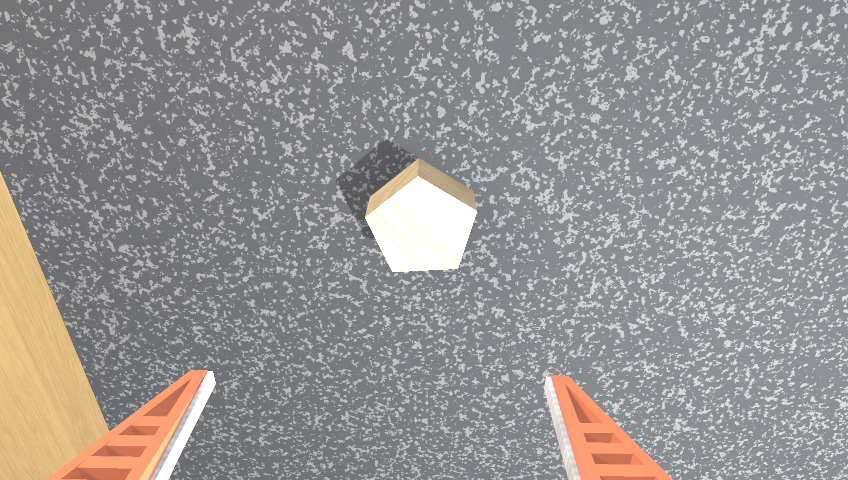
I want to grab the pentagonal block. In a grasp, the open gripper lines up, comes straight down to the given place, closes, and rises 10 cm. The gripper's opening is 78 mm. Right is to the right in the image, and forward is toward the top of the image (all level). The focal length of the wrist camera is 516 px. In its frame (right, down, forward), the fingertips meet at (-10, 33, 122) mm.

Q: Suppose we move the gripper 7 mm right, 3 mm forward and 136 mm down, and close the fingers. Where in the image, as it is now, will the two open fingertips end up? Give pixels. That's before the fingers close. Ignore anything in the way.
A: (334, 163) and (502, 166)

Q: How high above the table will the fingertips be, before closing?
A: 14 mm

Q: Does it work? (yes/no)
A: no

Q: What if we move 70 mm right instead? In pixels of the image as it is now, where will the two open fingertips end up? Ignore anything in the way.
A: (510, 378) and (841, 383)

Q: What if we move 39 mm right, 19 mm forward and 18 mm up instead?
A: (369, 370) and (787, 377)

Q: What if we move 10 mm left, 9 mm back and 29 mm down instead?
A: (223, 328) and (487, 332)

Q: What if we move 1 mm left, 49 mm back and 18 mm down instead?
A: (262, 451) and (511, 455)

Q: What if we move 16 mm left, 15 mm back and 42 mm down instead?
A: (222, 319) and (464, 323)

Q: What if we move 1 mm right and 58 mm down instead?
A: (280, 253) and (514, 257)

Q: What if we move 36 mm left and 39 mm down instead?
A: (142, 284) and (400, 288)

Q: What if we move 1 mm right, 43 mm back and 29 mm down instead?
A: (276, 411) and (516, 415)
